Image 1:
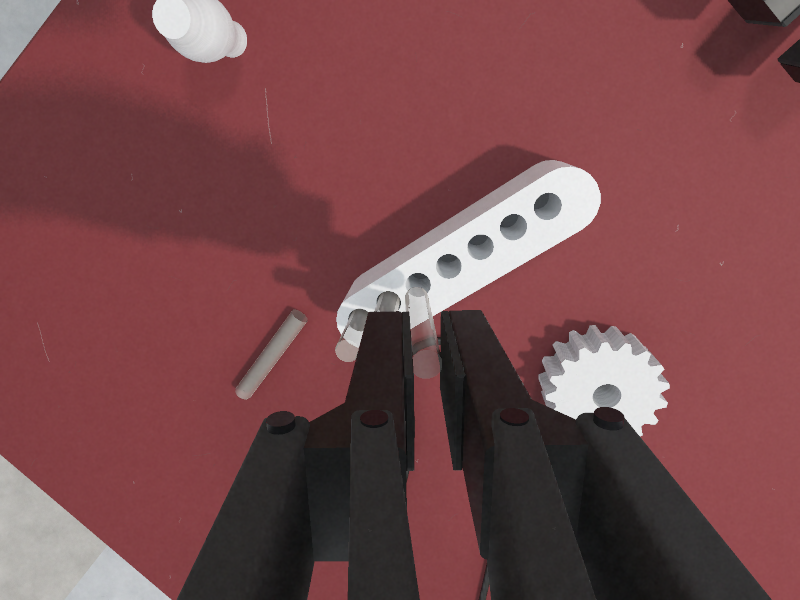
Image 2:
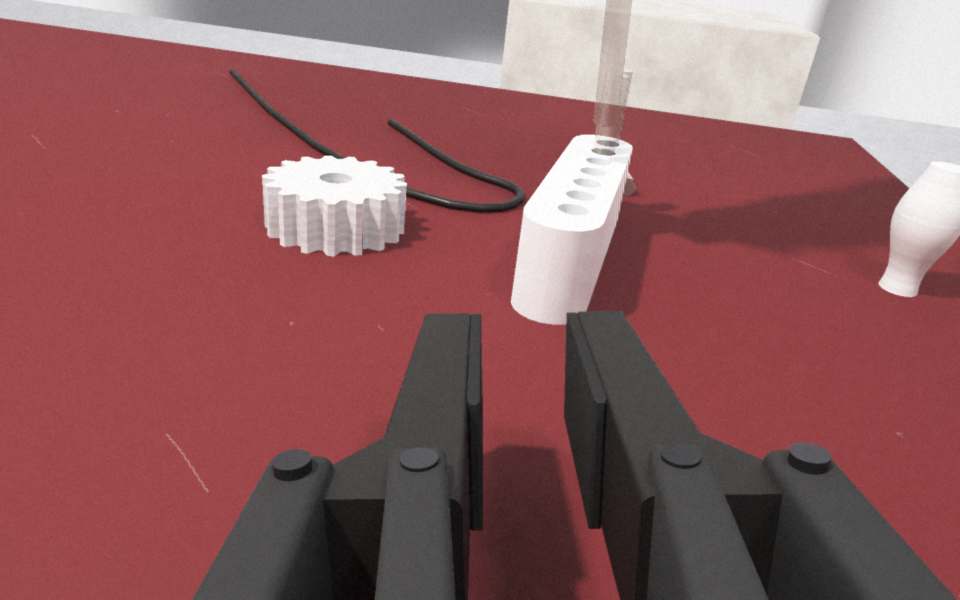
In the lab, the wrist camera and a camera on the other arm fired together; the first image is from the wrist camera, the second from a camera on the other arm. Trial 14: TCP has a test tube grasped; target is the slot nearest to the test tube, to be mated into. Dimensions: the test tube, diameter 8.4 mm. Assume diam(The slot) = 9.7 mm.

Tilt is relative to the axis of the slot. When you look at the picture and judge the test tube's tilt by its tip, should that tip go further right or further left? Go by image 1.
The tip should go further right.
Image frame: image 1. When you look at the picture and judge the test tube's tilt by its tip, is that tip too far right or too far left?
The tip is too far left.
